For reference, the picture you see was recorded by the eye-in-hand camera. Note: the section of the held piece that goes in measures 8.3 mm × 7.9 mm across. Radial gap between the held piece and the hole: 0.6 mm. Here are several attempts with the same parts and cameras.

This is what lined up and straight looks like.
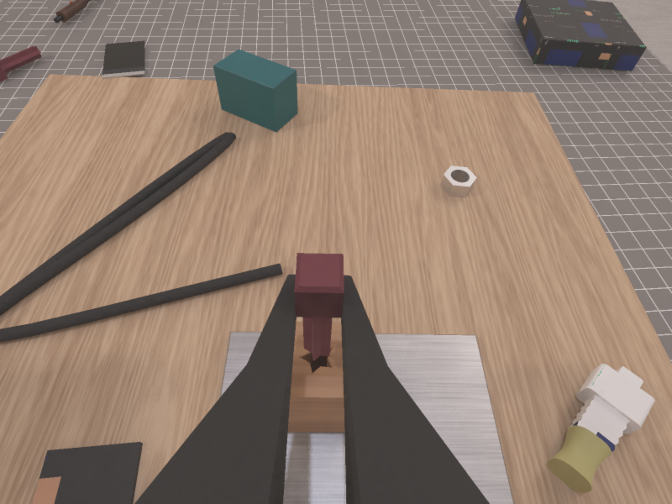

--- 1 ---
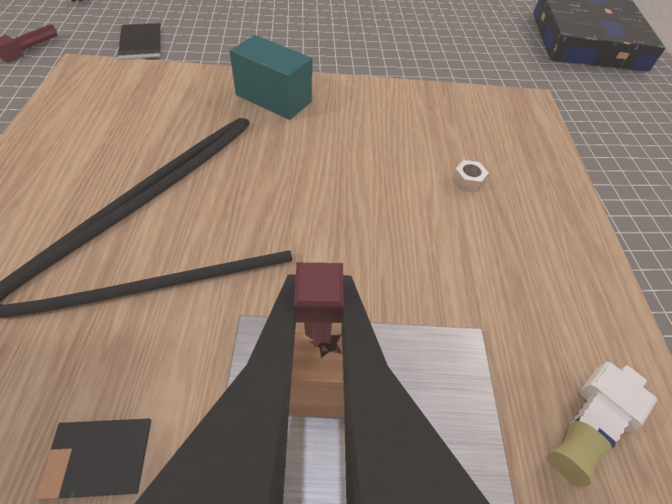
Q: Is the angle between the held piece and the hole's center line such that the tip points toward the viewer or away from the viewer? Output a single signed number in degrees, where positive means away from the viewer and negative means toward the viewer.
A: 9

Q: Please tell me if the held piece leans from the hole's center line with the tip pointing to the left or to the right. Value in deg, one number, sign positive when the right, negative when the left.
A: 1

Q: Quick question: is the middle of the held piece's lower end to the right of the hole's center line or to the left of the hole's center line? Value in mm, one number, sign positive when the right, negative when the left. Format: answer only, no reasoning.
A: -2.8
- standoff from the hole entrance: 4.3 mm

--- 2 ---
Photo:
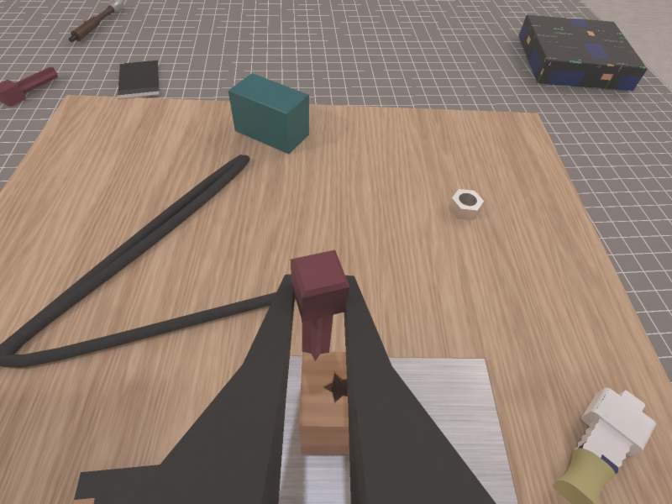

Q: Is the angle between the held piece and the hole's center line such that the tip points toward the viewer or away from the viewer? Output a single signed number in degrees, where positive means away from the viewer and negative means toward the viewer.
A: 0

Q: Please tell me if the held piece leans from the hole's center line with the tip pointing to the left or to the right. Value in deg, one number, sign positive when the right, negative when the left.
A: -1

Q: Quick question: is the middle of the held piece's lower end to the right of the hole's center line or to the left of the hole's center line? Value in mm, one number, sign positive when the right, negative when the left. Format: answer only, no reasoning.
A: -8.6
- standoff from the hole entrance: 19.6 mm

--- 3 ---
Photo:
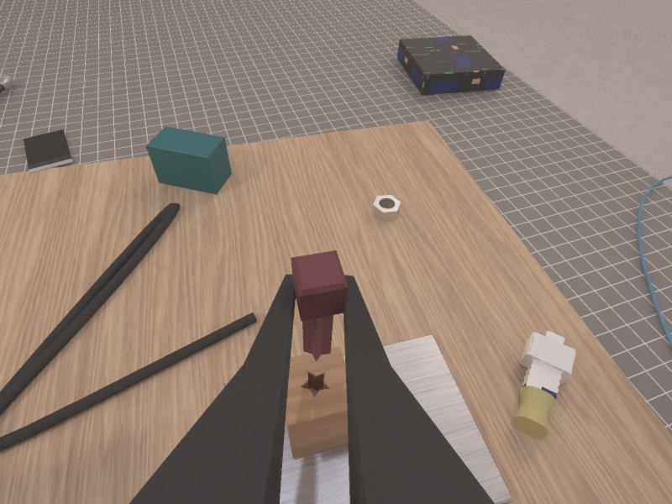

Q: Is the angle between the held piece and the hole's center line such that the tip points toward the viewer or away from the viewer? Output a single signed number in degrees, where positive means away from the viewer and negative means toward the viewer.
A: 4

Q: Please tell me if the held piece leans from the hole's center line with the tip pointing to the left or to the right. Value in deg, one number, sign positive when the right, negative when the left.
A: -1

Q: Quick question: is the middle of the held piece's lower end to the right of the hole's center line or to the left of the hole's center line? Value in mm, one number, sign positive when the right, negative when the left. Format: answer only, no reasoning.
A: 0.8
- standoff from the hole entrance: 34.8 mm

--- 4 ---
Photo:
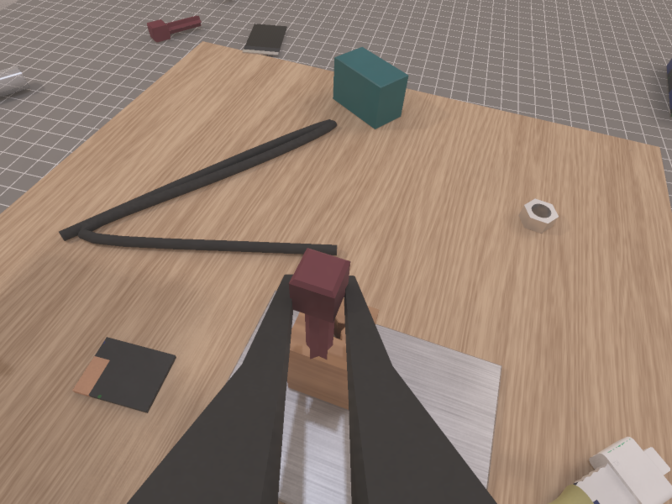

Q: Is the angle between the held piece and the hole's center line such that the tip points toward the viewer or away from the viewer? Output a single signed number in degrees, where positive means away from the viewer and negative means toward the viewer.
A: 0

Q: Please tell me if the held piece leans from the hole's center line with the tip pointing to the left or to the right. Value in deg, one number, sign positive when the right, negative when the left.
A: 0

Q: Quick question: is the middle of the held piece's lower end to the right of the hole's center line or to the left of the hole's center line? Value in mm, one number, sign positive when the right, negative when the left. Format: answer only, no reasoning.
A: -4.0
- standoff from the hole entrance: 10.9 mm

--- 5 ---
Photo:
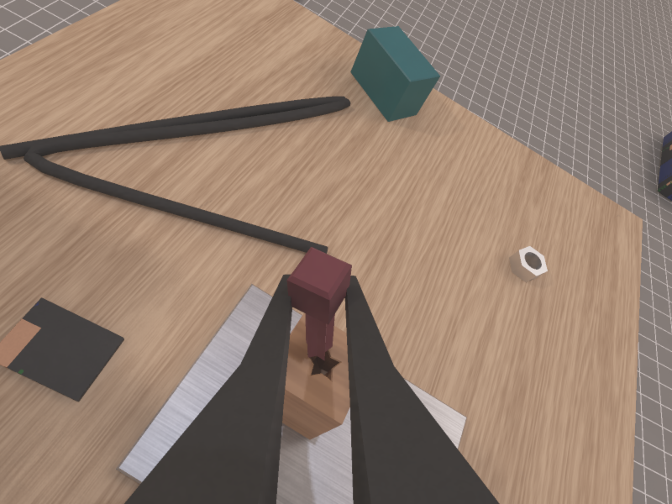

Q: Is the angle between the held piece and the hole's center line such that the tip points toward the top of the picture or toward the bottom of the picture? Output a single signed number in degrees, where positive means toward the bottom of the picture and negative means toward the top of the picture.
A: 7

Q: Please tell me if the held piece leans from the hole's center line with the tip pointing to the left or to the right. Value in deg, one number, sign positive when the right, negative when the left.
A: 15

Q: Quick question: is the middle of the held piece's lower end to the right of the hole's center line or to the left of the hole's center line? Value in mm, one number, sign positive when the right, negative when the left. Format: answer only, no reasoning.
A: -2.2
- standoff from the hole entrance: 1.7 mm

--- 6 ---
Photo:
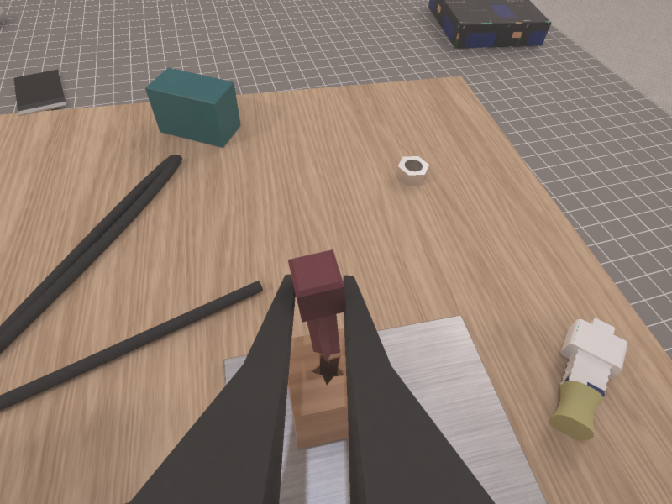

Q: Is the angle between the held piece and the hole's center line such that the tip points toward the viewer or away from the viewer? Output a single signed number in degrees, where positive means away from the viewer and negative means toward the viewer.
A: 1

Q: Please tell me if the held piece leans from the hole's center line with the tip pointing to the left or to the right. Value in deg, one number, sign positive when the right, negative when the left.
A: 5

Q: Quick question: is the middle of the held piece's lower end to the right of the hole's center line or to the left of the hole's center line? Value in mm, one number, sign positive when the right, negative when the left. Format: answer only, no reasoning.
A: -0.8
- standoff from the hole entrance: 7.9 mm

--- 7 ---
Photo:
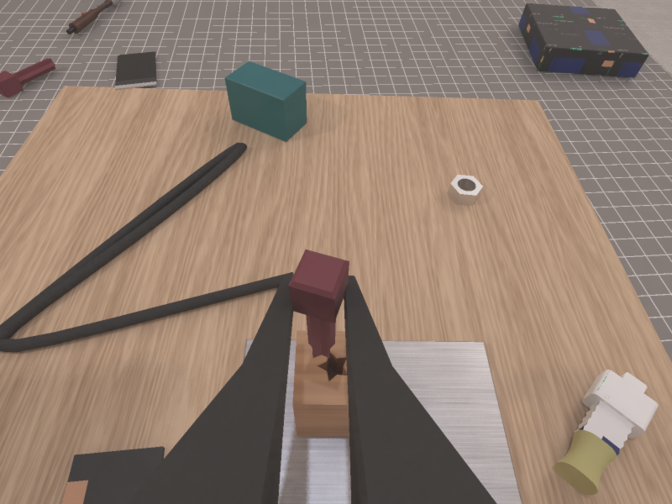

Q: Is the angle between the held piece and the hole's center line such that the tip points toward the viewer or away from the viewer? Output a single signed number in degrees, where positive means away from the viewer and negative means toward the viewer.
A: 1

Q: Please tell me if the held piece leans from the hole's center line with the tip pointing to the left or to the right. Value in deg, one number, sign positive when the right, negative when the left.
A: 1

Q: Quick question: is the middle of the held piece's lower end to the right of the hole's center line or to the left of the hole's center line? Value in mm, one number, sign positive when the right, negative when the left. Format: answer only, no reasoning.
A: -4.3
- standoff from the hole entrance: 13.3 mm
